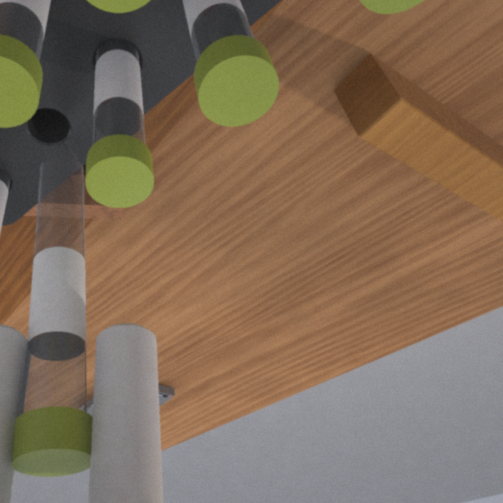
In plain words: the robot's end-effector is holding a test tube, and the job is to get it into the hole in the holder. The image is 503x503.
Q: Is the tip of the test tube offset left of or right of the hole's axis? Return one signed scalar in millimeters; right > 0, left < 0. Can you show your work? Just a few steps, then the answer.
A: Tip at (62, 146), hole at (48, 127)
Gap along the axis ≈ 9.3 mm
Pushed straight in, it lands at (64, 127)
Its miss has a component of 16.3 px right
Scale that way ≈ 3.37 px/mm
Offset = 16.3 / 3.37 = 4.8 mm
Answer: 4.8
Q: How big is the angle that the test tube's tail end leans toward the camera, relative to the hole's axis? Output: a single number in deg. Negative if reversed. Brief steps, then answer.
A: If it were straight, the test tube would be seen about 38° from end-on
It's seen about 38° from end-on
Its tail end leans 38 - 38 = 0°
Answer: 0
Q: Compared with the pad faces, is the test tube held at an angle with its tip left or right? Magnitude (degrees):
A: Left, 4°
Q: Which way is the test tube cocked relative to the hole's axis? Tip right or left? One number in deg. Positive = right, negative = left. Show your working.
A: Tip at (62, 146)
50 mm back along its center line: (58, 285)
If it were straight, that would be at (48, 285)
The difference has a component of 9.8 px right
At about 4.52 px/mm, that's 9.8 / 4.52 = 2.2 mm
Its tail end leans asin(2.2 / 50) = 3° that way, so its tip points left
Answer: -3
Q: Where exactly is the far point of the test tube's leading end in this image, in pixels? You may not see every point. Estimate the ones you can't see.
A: (62, 150)
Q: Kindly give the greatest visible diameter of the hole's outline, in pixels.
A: 43 px
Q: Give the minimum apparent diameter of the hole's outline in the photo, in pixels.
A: 34 px
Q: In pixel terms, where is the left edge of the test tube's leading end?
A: (57, 146)
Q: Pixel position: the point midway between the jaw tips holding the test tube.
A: (63, 341)
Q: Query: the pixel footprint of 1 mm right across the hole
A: 3.4
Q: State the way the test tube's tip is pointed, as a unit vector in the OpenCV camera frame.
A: [-0.08, -0.75, 0.66]
